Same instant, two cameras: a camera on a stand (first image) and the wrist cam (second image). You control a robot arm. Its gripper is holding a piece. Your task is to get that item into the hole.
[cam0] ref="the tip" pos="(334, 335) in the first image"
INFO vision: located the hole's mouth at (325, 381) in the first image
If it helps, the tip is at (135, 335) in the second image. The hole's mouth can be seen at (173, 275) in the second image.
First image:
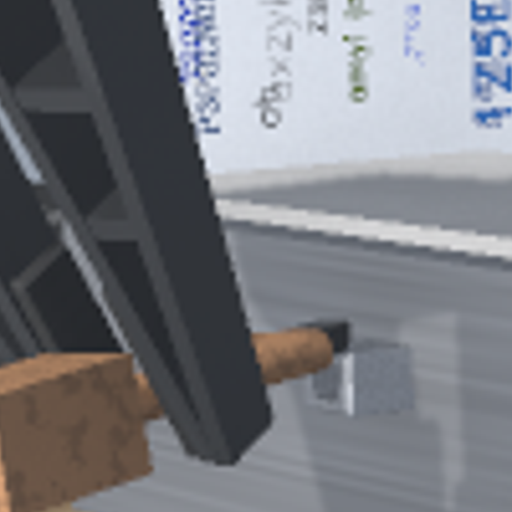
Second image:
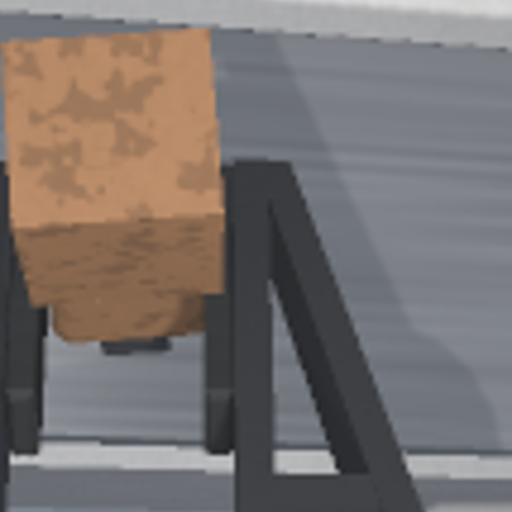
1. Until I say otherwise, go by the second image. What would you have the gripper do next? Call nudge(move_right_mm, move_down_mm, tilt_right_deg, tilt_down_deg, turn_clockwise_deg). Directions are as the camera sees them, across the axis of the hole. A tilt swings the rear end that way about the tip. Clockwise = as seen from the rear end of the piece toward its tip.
nudge(2.9, -4.6, 14, 6, 4)
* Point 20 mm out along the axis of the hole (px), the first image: (137, 404)
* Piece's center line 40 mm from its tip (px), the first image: (10, 442)
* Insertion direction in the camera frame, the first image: [0.83, -0.05, 0.55]
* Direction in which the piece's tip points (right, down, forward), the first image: [0.67, -0.17, 0.72]
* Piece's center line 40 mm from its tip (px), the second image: (115, 161)
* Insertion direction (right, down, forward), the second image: [-0.25, 0.15, 0.96]
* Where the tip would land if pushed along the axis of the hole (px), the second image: (134, 336)
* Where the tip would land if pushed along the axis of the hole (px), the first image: (340, 335)

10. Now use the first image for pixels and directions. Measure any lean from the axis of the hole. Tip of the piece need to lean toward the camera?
Yes
